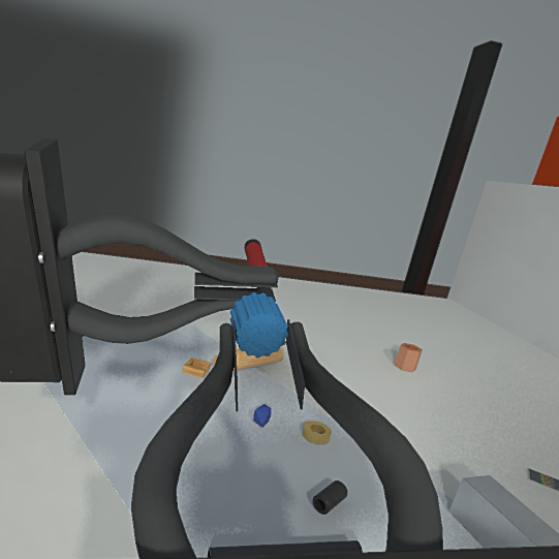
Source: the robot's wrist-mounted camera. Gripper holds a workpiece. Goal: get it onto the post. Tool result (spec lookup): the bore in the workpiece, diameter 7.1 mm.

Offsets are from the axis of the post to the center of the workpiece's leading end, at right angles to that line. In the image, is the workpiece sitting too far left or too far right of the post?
Left

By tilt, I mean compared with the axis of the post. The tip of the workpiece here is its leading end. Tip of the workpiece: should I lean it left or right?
Right.

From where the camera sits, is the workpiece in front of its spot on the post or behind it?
in front
